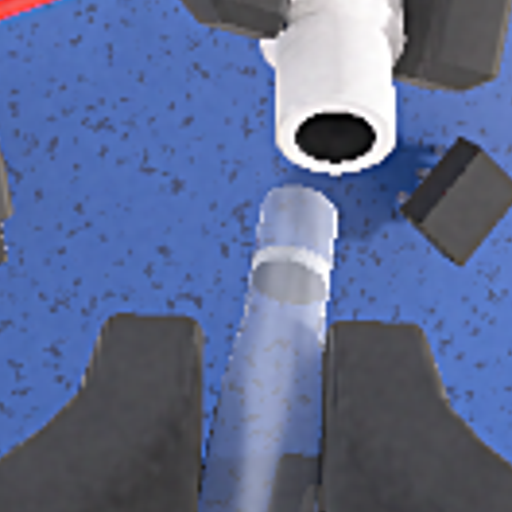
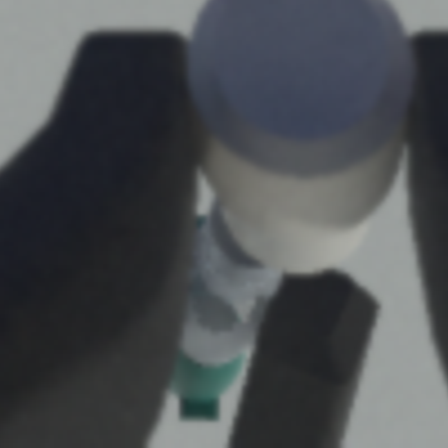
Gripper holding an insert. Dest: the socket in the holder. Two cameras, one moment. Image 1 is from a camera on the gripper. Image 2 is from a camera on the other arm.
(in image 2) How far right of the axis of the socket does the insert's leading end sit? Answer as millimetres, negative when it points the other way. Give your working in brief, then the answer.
Tip at (251, 221), socket at (296, 192)
Gap along the axis ≈ 8.0 mm
Pushed straight in, it lands at (250, 182)
Its miss has a component of 46.1 px left
Scale that way ≈ 14.05 px/mm
Offset = 46.1 / 14.05 = 3.3 mm
Answer: -3.3
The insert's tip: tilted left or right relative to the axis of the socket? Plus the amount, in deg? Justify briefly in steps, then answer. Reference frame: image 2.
Tip at (251, 221)
50 mm back along its center line: (201, 345)
If it were straight, that would be at (256, 404)
The difference has a component of 56.3 px left
At about 10.37 px/mm, that's 56.3 / 10.37 = 5.4 mm
Its tail end leans asin(5.4 / 50) = 6° that way, so its tip points right
Answer: 6° right
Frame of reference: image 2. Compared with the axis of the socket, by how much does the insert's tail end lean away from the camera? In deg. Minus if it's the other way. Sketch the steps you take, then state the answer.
Tip at (251, 221)
50 mm back along its center line: (201, 345)
If it were straight, that would be at (256, 404)
The difference has a component of 54.1 px away from the camera
At about 11.6 px/mm, that's 54.1 / 11.6 = 4.7 mm
Its tail end leans asin(4.7 / 50) = 5° that way, so its tip points toward the camera
Answer: 5
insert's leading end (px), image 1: (300, 207)
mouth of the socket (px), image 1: (335, 137)
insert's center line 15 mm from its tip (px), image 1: (275, 374)
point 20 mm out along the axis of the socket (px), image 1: (342, 342)
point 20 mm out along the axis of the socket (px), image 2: (294, 283)
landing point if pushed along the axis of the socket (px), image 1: (299, 131)
